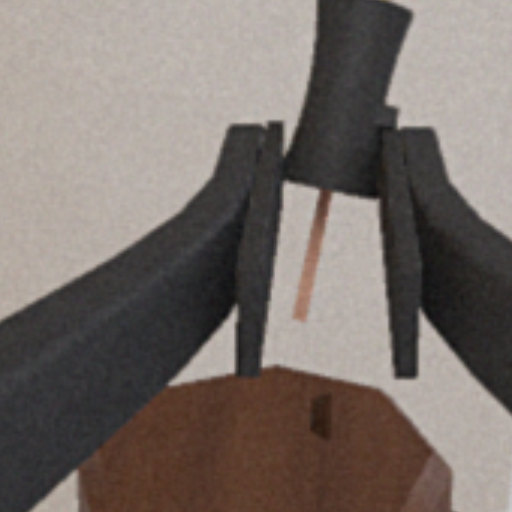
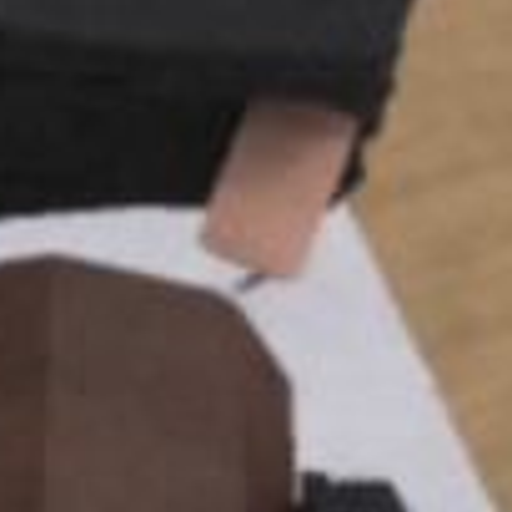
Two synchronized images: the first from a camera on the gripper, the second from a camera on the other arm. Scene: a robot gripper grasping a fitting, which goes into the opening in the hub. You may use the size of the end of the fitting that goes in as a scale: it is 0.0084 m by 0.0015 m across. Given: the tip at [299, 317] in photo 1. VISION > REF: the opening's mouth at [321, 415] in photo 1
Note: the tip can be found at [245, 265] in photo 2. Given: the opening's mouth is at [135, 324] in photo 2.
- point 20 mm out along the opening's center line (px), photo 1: [325, 230]
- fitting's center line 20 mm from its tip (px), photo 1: [337, 137]
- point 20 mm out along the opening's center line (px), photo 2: [138, 89]
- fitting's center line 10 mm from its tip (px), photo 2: [291, 149]
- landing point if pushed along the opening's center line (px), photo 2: [247, 343]
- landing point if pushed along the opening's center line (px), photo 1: [298, 372]
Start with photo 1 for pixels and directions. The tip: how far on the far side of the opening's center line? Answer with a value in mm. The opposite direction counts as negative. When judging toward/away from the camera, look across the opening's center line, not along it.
8
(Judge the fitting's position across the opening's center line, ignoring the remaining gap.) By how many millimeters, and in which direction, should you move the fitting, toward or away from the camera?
8 mm toward the camera
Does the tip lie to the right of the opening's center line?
no
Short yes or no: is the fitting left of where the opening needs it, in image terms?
Yes
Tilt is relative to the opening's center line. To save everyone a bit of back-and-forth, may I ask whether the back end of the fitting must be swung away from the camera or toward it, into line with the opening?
Toward
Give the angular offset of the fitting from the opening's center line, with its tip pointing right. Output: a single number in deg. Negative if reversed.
-11.4
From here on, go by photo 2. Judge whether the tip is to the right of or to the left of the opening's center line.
right
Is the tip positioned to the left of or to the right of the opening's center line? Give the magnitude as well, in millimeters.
right, 8 mm
